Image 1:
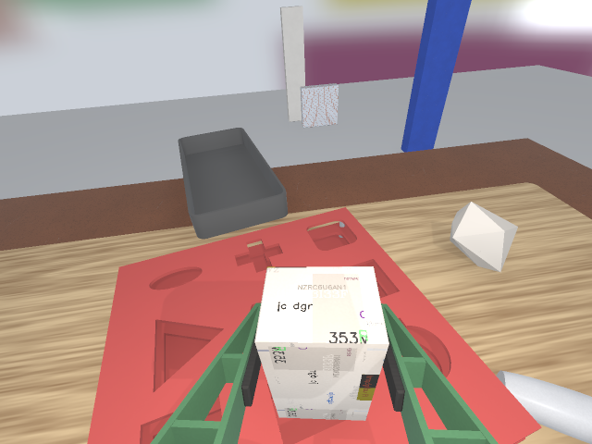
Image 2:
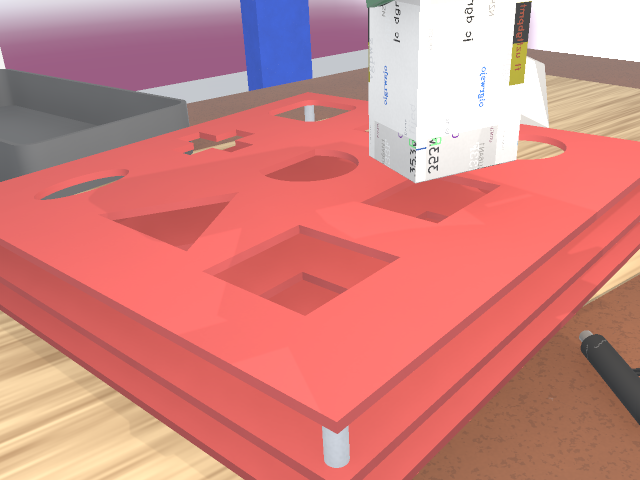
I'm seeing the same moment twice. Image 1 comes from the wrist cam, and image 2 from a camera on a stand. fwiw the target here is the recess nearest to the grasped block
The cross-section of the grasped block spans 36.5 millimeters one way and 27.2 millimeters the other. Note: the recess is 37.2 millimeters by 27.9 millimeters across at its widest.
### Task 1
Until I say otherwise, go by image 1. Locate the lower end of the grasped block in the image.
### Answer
x=321, y=385

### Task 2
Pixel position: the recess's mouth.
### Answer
x=312, y=397

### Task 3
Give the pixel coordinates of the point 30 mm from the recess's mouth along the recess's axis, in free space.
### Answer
x=310, y=368

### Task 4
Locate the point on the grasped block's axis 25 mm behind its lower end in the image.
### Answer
x=320, y=360

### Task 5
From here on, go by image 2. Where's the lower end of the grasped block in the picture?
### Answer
x=441, y=158

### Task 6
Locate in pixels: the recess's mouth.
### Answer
x=432, y=193

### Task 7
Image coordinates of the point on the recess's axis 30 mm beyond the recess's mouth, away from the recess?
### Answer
x=434, y=99

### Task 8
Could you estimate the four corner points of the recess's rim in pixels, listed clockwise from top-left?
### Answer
x=360, y=202, x=427, y=169, x=501, y=185, x=437, y=223

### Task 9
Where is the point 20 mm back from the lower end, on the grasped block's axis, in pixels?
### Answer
x=443, y=95

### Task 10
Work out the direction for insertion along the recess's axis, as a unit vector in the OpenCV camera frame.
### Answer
[0.05, 0.91, 0.42]

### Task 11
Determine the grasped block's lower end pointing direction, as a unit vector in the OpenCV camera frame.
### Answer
[0.04, 0.89, 0.45]

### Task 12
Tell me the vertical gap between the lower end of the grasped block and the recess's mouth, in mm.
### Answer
10

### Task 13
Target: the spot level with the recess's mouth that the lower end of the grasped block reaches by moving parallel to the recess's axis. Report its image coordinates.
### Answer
x=440, y=189

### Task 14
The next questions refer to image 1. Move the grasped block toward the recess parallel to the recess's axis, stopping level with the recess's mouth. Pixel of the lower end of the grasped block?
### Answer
x=321, y=394

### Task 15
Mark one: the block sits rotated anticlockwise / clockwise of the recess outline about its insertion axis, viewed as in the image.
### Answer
clockwise

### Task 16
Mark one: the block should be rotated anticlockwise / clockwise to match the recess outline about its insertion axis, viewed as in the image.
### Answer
anticlockwise

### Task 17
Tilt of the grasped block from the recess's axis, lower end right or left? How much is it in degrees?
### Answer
0°

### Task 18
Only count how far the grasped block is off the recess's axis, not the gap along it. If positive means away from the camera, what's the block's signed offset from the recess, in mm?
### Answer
+2 mm

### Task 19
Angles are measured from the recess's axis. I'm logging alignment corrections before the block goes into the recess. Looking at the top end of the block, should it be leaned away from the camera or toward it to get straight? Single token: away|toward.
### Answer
away

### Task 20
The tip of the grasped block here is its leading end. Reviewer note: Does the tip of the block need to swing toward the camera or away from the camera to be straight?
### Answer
The tip needs to swing 2° toward the camera.

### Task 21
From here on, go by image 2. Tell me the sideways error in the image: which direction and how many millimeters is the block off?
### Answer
Right, 3 mm

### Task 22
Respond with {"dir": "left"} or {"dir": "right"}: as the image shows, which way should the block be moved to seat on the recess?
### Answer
{"dir": "left"}
